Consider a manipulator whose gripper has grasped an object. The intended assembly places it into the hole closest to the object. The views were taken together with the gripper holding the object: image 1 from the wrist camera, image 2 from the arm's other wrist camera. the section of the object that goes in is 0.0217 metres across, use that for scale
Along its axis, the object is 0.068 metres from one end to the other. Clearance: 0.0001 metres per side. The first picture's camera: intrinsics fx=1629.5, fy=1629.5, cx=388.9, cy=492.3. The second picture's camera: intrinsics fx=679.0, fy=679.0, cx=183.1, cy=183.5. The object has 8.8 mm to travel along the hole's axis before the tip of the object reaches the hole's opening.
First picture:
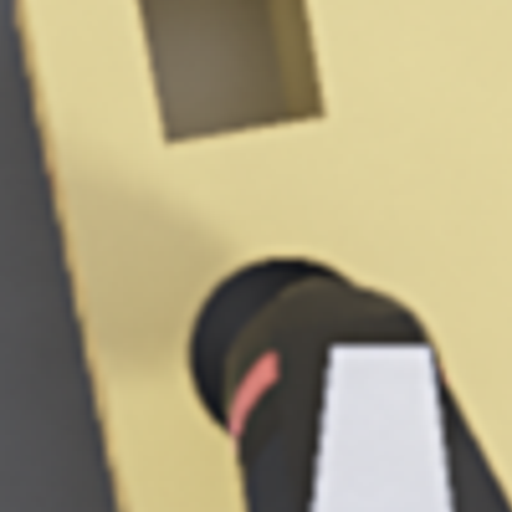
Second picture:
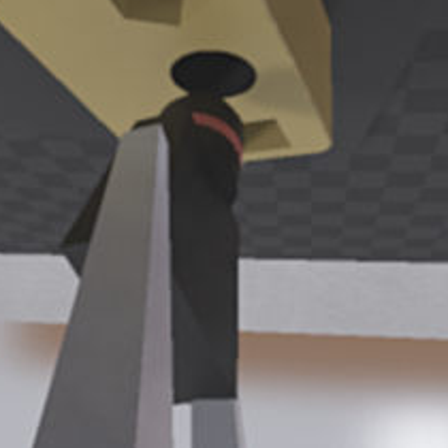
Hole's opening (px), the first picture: (287,355)
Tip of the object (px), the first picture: (321,333)
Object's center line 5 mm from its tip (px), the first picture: (327,359)
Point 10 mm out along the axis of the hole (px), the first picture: (302,366)
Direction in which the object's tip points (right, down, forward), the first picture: [-0.17, -0.60, 0.78]
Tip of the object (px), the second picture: (204,113)
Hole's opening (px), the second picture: (213,75)
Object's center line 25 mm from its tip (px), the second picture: (190,175)
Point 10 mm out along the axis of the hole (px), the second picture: (210,110)
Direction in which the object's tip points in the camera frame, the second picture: [0.15, -0.63, 0.76]
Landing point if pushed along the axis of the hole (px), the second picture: (206,83)
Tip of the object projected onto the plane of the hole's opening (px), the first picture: (307,326)

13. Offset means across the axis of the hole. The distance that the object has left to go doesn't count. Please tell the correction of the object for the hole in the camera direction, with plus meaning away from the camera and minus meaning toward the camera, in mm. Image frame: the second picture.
-4 mm

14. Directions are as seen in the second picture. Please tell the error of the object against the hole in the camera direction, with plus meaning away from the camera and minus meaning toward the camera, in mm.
+4 mm

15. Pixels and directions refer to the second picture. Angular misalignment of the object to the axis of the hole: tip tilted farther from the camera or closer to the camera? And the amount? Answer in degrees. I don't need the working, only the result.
26° farther

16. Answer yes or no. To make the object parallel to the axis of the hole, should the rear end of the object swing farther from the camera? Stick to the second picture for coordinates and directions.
Yes
